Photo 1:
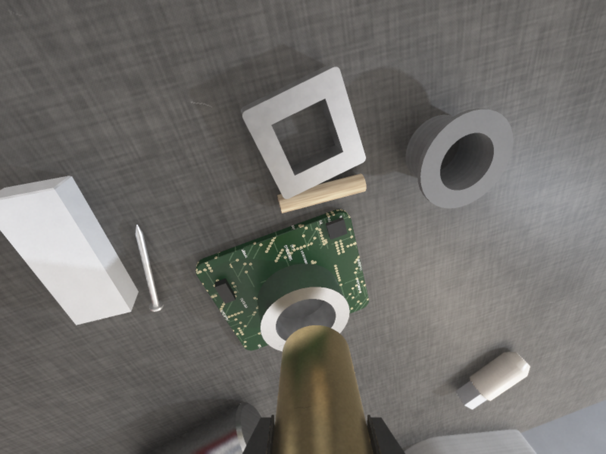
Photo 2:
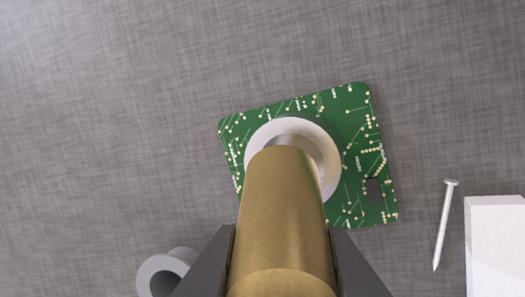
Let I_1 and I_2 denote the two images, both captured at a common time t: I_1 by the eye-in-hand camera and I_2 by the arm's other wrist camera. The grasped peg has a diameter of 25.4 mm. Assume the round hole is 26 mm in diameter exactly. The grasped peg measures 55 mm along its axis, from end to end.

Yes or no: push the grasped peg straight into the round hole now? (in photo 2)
No. Swing the grasped peg's back end 12° left and 15° up in the image, pivoting on its leading end. Then push it straight in.
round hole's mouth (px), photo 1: [306, 322]
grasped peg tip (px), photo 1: [315, 354]
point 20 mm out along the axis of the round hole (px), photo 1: [319, 364]
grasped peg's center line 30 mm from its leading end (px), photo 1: [320, 428]
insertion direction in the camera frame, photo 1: [-0.22, -0.49, 0.84]
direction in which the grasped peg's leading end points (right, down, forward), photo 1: [0.00, -0.26, 0.97]
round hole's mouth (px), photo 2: [290, 165]
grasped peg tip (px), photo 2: [281, 176]
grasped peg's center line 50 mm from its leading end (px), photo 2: [281, 292]
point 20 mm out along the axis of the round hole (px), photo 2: [278, 181]
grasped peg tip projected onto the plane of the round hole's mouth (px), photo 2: [290, 165]
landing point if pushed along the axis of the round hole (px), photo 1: [306, 322]
